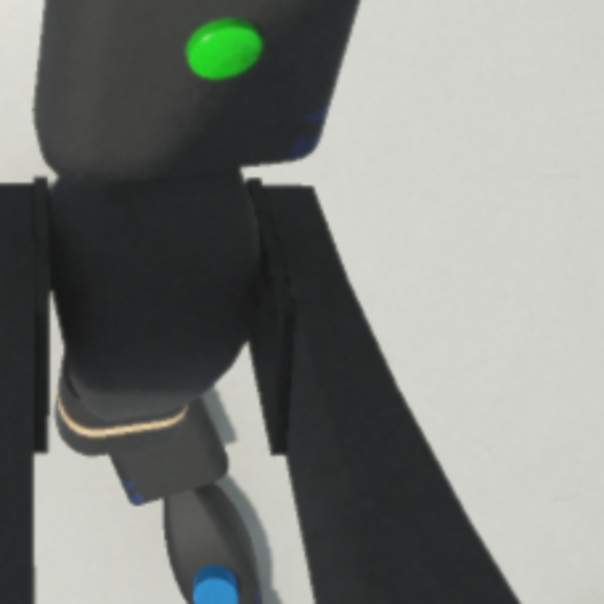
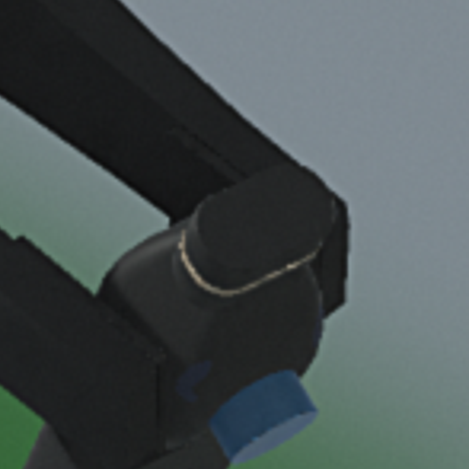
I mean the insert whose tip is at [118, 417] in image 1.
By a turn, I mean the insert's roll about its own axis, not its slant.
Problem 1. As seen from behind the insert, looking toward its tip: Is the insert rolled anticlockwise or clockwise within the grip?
anticlockwise
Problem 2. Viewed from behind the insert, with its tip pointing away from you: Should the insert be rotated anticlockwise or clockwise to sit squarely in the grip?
clockwise
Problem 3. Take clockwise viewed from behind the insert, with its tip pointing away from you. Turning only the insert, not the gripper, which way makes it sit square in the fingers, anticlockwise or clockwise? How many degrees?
clockwise, 11°
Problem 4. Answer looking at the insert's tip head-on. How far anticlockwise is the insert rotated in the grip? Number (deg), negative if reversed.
-11
